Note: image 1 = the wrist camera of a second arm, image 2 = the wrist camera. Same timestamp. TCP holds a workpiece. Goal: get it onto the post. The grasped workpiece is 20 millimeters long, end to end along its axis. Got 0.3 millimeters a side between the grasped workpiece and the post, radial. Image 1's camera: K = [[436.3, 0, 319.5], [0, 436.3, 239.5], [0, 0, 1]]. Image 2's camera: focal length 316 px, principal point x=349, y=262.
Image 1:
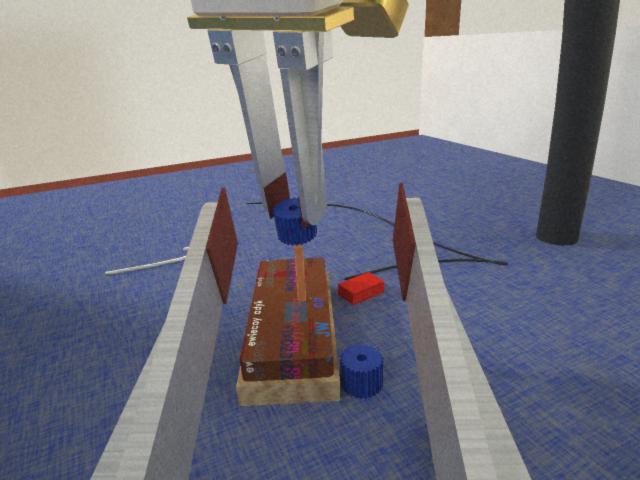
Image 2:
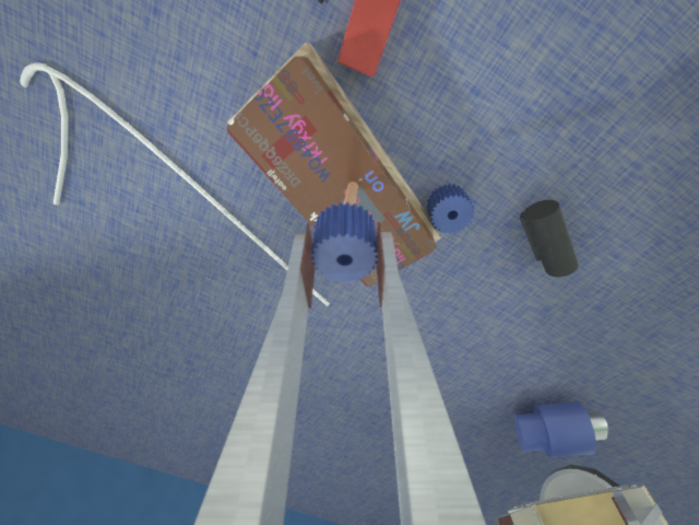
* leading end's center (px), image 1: x=297, y=234
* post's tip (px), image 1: x=298, y=246
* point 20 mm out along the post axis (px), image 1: x=296, y=218
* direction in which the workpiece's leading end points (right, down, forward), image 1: [0.10, 0.81, 0.58]
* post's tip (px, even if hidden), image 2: x=347, y=218
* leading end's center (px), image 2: x=345, y=227
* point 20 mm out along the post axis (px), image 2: x=343, y=239
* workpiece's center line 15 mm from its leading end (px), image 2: x=344, y=250
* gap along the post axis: 9.2 mm
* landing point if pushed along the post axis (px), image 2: x=347, y=218
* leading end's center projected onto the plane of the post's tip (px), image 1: x=298, y=246
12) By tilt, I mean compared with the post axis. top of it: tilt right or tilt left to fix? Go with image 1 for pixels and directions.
right
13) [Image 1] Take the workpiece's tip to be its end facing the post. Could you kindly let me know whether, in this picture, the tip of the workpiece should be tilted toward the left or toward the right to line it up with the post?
The tip should be tilted toward the left.
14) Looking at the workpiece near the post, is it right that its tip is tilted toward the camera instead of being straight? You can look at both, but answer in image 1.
No
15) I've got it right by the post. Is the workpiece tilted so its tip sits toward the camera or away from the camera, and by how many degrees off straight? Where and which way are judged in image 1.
Tip away from the camera, 11°
